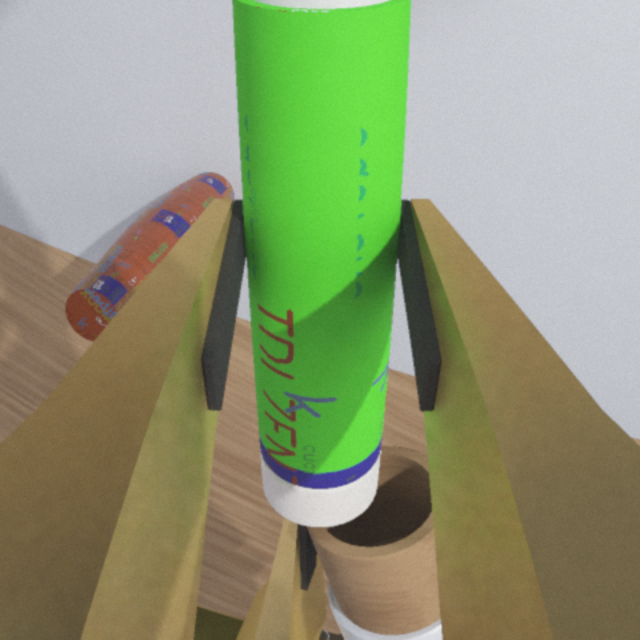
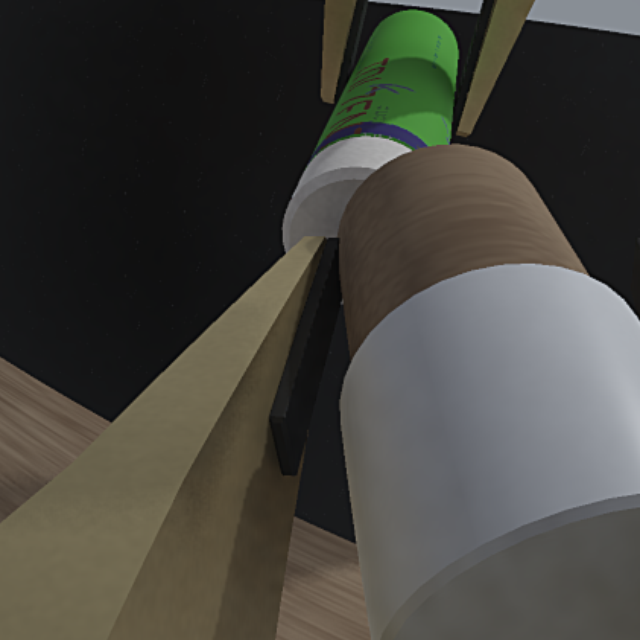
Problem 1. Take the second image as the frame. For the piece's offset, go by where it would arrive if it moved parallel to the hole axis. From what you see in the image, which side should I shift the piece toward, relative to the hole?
The right
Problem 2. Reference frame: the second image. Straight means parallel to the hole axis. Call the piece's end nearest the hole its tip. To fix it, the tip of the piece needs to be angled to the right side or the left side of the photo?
It needs to be angled to the right side.
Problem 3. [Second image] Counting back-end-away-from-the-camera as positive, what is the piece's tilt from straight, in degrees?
3 degrees
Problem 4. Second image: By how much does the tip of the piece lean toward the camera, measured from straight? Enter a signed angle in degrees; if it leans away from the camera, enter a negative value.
3°
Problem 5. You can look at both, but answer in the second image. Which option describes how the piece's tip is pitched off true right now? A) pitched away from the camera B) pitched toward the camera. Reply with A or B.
B
